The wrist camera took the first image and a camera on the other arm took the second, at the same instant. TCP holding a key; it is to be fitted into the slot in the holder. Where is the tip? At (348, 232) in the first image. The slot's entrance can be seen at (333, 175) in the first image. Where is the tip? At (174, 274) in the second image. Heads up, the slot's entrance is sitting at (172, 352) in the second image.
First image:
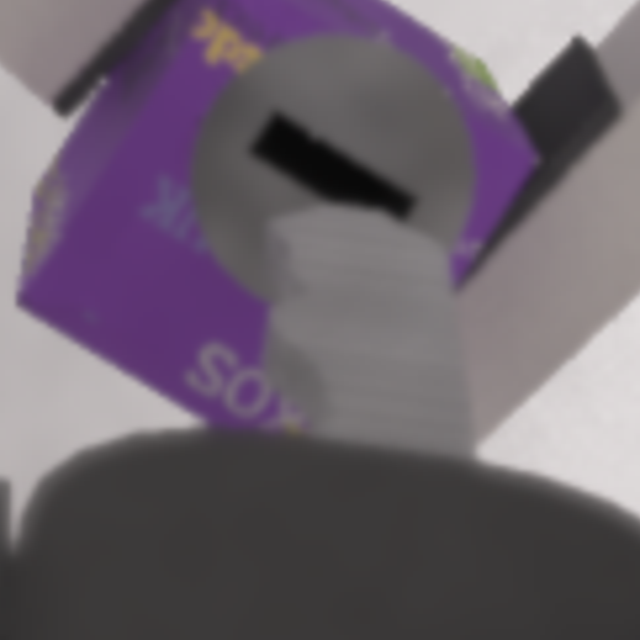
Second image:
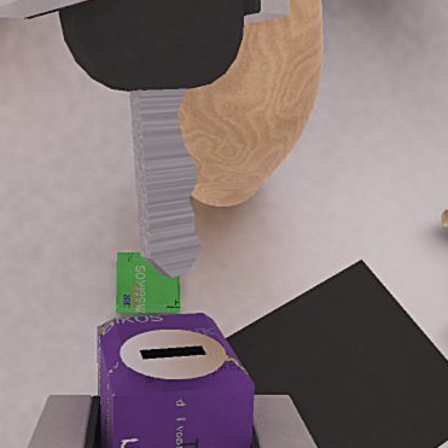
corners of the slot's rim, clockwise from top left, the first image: (274, 107), (420, 198), (391, 243), (245, 152)
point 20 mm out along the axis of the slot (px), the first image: (360, 283)
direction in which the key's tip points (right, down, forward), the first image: [-0.02, -0.20, 0.98]
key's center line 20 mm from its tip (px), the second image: (164, 123)
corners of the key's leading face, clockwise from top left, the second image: (161, 274), (176, 271), (187, 274), (171, 277)
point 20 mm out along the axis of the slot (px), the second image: (175, 211)
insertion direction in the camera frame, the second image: [-0.01, 0.97, 0.23]
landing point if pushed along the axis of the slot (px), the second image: (172, 352)
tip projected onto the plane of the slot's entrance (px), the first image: (334, 174)
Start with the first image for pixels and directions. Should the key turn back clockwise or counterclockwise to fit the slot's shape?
clockwise
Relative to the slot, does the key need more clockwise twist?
Yes.
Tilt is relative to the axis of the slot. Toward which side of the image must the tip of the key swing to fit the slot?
Left
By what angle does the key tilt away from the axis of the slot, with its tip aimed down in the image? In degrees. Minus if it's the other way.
-8.7
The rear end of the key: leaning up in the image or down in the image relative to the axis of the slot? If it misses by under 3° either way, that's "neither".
down
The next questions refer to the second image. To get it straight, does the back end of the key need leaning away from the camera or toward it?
Toward the camera
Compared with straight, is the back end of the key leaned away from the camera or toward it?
Away from the camera
